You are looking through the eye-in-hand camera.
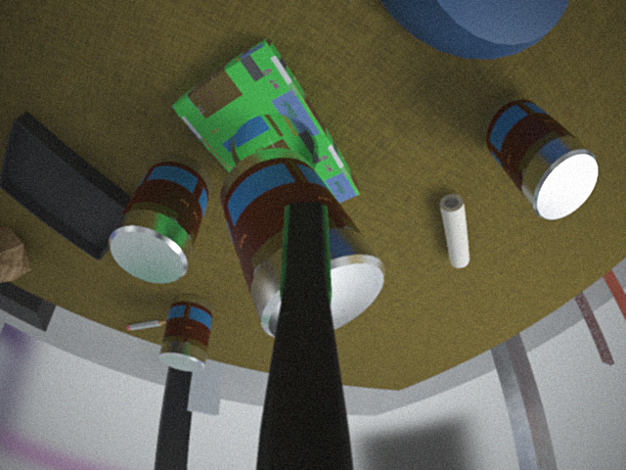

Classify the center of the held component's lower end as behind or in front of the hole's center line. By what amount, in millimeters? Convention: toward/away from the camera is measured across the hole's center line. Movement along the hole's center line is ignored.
behind, 0.2 mm
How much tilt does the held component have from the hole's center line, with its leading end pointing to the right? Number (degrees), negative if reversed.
-21.3
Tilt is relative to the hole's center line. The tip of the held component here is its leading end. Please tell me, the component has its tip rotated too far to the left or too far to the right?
Too far to the left.
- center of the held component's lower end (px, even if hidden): (267, 189)
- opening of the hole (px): (272, 154)
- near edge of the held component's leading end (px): (272, 150)
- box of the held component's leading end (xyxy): [223, 150, 308, 223]
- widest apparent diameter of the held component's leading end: 89 px
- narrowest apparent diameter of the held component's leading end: 68 px
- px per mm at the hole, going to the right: 1.7
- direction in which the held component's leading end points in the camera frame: [-0.39, -0.67, 0.63]
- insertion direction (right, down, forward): [-0.03, -0.72, 0.69]
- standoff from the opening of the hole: 34.6 mm
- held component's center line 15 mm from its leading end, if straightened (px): (265, 208)
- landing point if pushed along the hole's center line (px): (272, 154)
